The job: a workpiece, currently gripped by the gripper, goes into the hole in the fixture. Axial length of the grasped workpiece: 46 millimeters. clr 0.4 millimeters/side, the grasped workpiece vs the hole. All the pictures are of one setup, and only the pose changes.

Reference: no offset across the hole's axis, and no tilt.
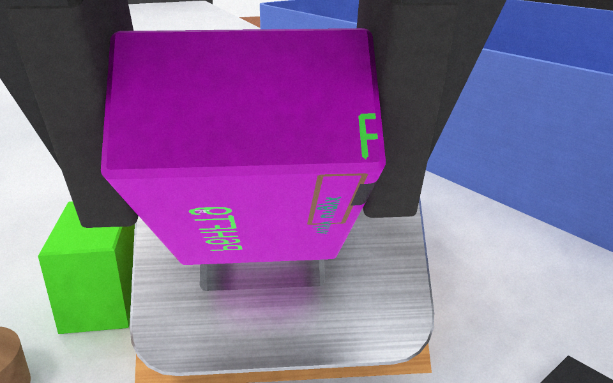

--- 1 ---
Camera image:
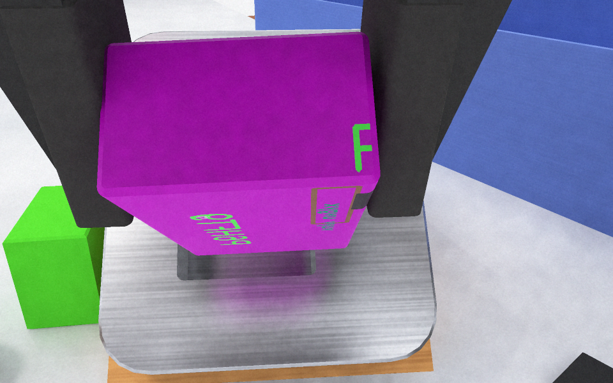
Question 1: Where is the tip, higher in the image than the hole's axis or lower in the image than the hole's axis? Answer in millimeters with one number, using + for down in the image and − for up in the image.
-2
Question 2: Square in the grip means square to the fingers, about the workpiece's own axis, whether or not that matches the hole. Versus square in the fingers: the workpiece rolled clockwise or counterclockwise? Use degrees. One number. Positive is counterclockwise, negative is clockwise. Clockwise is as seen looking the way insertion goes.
0.1
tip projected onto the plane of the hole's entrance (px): [270, 229]

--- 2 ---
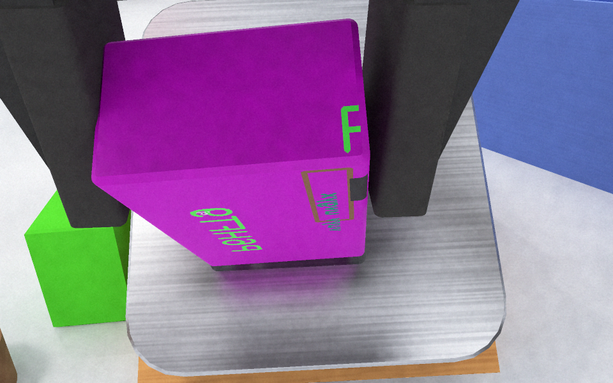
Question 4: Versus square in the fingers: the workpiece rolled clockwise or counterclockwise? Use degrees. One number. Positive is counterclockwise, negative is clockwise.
0.0
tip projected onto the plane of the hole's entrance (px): [285, 221]

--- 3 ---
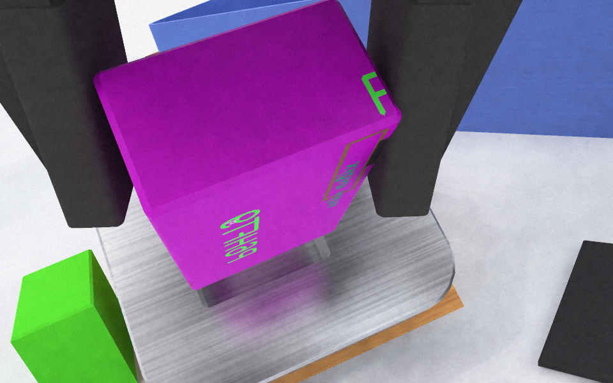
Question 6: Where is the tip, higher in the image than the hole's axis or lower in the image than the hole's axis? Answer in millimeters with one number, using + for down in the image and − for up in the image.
0
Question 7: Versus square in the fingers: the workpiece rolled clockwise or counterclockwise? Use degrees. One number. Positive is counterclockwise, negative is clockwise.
22.0
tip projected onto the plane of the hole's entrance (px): [253, 243]

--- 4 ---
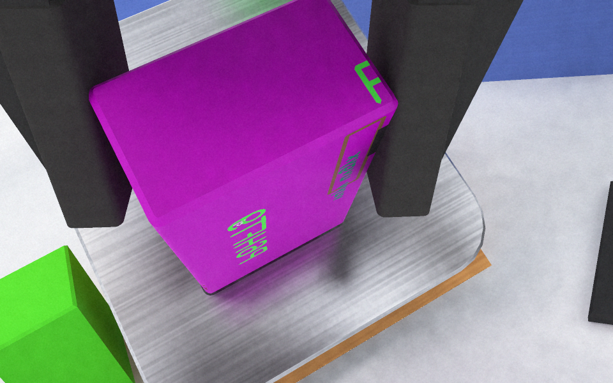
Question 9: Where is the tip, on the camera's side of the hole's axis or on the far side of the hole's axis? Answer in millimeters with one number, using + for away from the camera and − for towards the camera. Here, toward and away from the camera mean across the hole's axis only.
0
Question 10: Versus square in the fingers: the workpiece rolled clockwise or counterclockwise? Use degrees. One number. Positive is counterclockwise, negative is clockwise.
26.6
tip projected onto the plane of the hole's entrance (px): [257, 219]

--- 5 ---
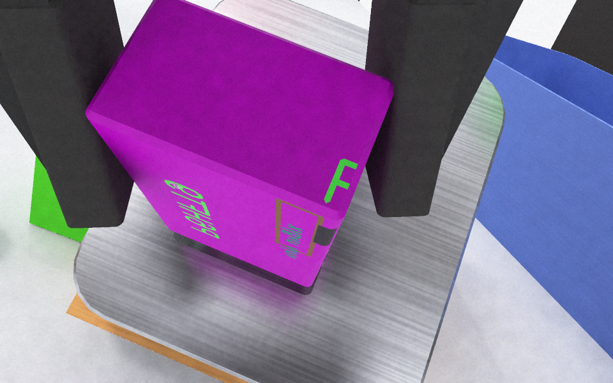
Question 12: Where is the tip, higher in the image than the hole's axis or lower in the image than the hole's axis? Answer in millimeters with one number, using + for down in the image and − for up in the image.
0
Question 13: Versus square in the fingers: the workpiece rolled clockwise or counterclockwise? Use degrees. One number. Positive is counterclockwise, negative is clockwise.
-25.1
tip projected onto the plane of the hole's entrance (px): [257, 226]

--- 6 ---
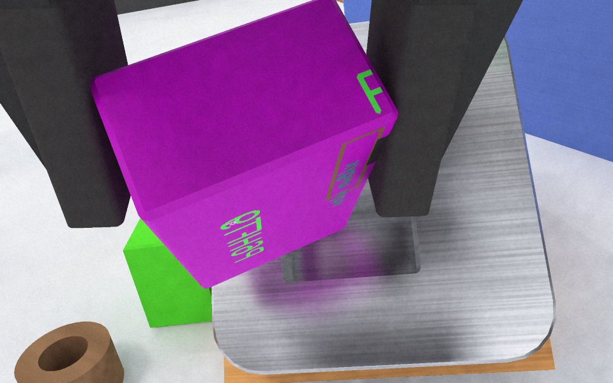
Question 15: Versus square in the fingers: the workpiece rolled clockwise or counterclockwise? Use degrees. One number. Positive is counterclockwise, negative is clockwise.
21.9
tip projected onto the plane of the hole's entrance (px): [277, 237]

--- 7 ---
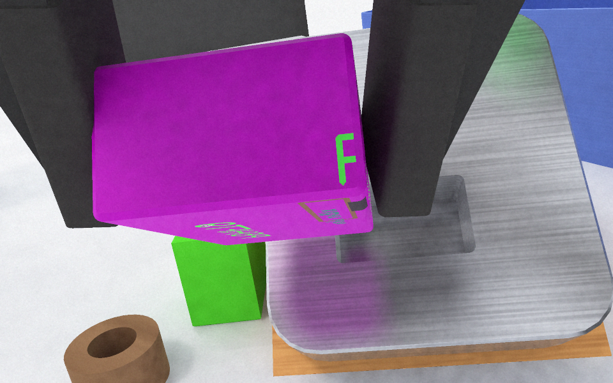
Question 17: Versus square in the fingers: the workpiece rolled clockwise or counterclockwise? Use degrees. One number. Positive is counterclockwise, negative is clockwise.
2.2
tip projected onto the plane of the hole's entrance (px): [308, 227]
